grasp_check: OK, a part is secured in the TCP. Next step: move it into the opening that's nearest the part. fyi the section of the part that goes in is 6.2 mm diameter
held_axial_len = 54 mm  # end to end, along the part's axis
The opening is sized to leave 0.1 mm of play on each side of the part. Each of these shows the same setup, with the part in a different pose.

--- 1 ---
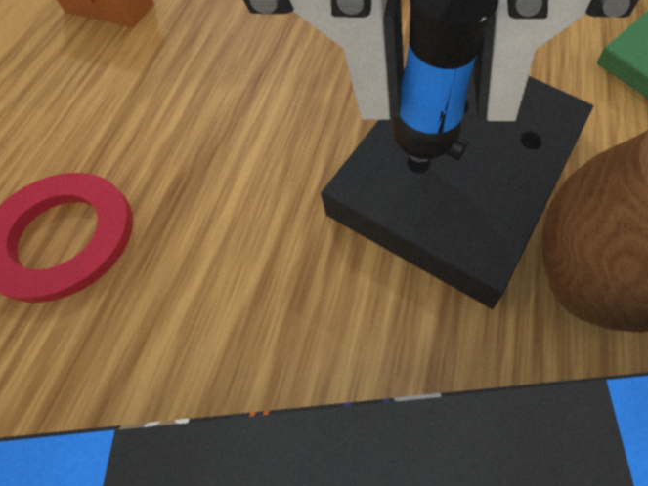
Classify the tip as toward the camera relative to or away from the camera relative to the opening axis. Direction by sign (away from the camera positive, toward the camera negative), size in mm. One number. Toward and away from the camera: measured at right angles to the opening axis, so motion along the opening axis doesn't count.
0
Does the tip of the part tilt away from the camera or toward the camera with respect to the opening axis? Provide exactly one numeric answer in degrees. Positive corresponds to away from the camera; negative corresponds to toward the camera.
1
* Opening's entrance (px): [419, 162]
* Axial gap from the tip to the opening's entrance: 5 mm

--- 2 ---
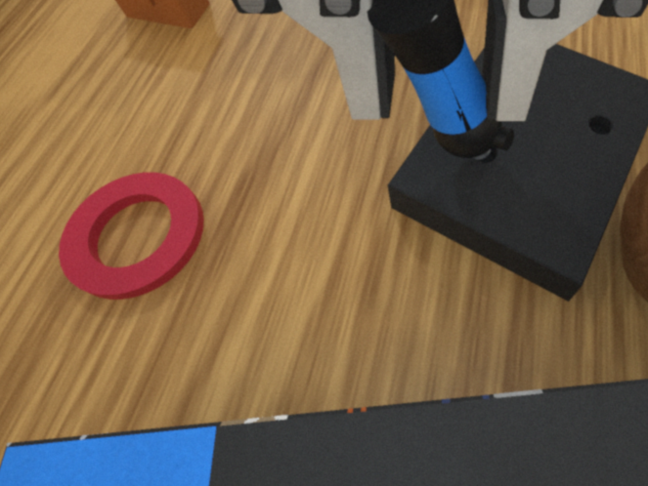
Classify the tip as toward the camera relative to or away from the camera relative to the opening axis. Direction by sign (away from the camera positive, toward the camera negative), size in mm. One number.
0
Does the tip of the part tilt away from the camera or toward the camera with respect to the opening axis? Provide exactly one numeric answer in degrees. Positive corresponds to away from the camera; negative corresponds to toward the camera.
5
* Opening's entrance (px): [485, 151]
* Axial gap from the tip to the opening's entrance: 1 mm
